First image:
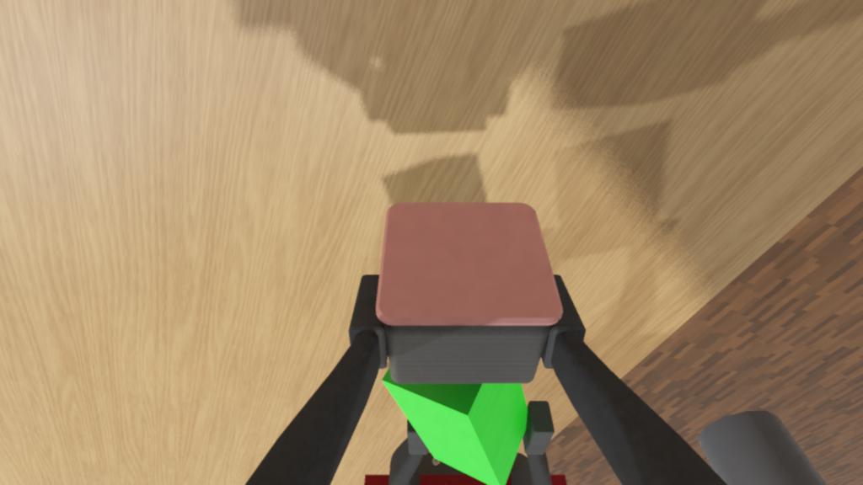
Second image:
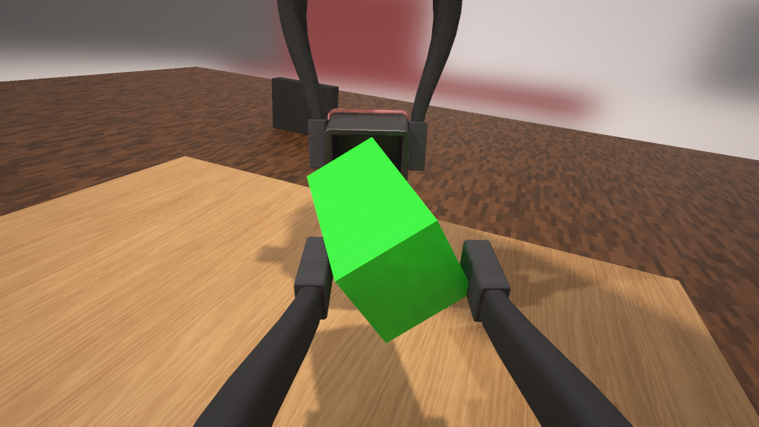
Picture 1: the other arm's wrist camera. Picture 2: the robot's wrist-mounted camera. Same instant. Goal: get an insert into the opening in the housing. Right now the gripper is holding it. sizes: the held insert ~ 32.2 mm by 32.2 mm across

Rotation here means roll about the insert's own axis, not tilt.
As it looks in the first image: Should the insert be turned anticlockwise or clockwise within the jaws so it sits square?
Anticlockwise
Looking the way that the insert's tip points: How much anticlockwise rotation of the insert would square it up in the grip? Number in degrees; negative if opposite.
-29
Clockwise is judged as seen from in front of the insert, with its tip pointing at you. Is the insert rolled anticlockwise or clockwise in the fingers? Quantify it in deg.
29 degrees clockwise
